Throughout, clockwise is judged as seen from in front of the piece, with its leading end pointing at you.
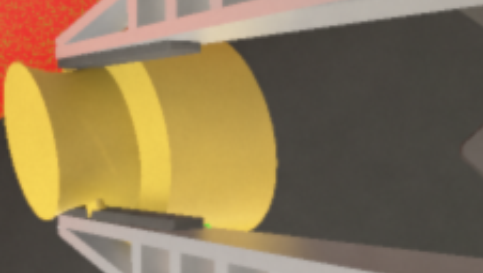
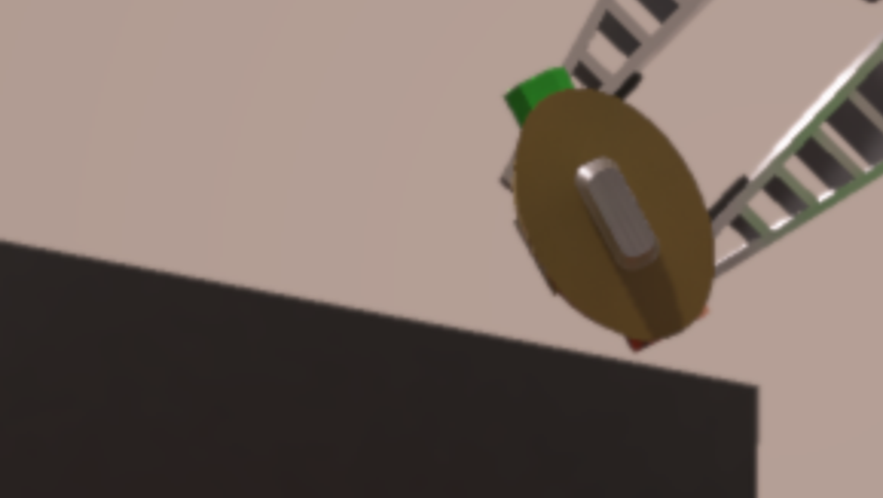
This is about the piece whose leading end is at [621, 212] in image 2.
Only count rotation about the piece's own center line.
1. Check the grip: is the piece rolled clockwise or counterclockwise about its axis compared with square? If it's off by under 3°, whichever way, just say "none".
clockwise
